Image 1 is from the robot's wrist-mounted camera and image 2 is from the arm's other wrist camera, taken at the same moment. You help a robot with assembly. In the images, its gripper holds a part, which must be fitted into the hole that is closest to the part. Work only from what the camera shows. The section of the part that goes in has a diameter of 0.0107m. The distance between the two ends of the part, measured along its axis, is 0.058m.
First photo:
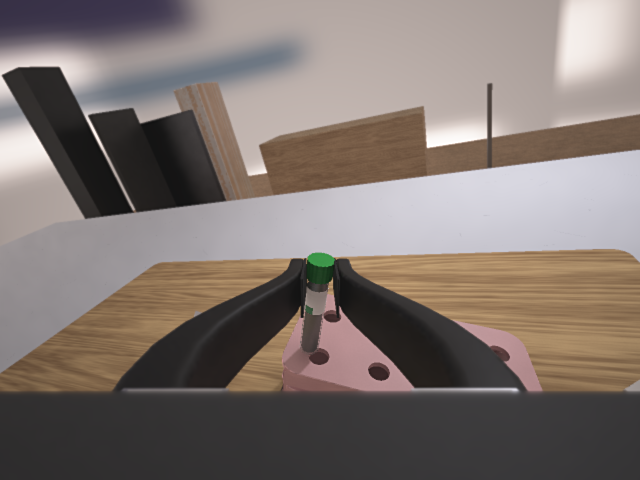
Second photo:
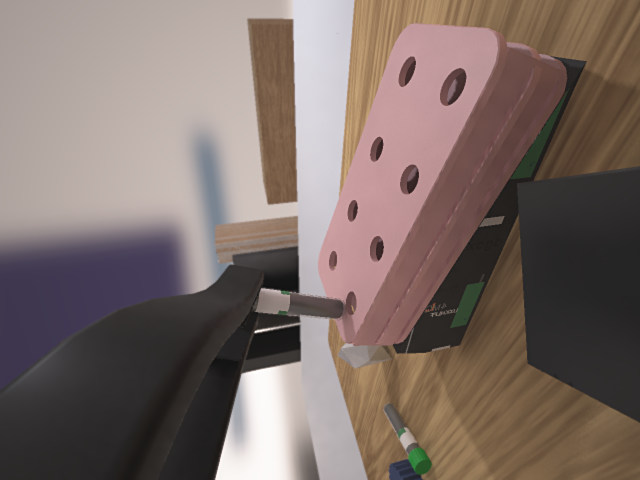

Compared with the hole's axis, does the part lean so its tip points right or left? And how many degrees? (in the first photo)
3.8 deg left

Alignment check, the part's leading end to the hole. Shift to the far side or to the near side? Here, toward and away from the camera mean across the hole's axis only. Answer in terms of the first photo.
near side

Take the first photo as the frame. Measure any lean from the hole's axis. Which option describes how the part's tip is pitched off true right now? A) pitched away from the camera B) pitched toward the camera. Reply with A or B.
B

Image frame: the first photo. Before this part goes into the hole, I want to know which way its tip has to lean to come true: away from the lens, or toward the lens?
Away from the lens

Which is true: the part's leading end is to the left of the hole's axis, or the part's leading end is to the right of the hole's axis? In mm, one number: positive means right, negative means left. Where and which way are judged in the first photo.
-5.9

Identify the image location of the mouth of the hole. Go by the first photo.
(319, 356)

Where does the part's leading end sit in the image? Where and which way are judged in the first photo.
(309, 348)

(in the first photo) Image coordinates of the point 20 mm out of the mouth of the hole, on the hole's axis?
(320, 329)

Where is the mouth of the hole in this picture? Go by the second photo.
(351, 303)

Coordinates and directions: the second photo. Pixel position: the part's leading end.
(341, 309)

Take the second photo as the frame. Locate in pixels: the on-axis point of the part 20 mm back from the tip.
(303, 305)

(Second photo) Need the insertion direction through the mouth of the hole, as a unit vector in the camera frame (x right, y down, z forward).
[0.93, 0.10, 0.35]

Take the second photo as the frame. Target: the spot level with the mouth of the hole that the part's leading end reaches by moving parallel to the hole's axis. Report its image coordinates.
(345, 309)

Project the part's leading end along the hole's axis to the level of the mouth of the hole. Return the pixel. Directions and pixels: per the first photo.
(308, 350)

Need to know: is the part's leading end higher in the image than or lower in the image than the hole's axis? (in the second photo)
lower

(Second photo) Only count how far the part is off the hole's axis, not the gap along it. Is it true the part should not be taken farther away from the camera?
Yes

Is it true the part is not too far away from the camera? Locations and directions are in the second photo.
No
